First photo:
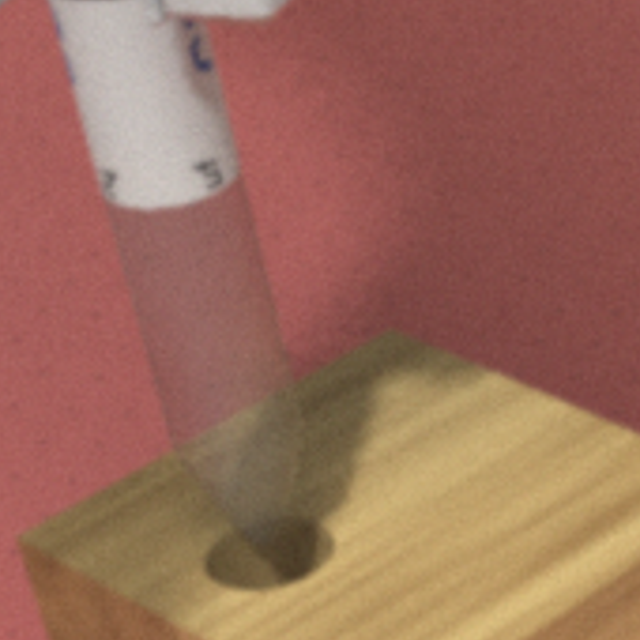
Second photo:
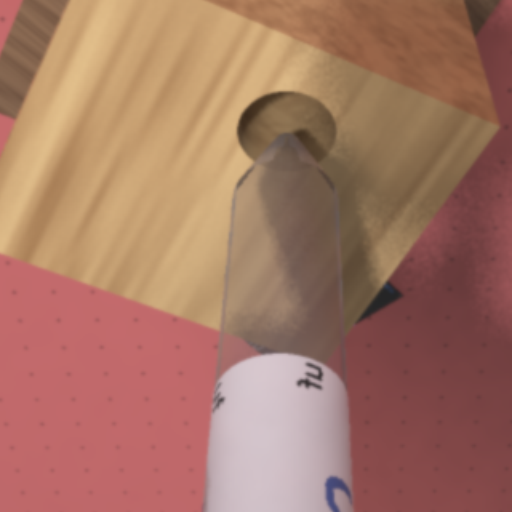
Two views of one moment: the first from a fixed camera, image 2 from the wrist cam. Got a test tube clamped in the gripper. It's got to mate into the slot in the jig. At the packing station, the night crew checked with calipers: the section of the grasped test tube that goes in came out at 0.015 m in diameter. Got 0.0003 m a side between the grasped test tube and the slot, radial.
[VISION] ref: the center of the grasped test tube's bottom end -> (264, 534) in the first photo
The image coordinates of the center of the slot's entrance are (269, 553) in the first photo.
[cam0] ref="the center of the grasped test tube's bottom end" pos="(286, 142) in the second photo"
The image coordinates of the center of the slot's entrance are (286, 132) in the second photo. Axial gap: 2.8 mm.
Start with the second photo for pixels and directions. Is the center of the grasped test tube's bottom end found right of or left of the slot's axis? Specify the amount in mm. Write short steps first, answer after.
Tip at (286, 142), slot at (286, 132)
Gap along the axis ≈ 2.8 mm
Pushed straight in, it lands at (286, 131)
Its miss has a component of 0.2 px right
Scale that way ≈ 6.4 px/mm
Offset = 0.2 / 6.4 = 0.0 mm
=> 0.0 mm
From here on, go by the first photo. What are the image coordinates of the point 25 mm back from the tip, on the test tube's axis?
(216, 351)
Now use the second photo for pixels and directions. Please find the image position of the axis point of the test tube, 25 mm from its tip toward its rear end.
(283, 259)
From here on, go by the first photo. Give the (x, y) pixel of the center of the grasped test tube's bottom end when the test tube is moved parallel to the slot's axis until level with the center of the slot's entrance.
(269, 554)
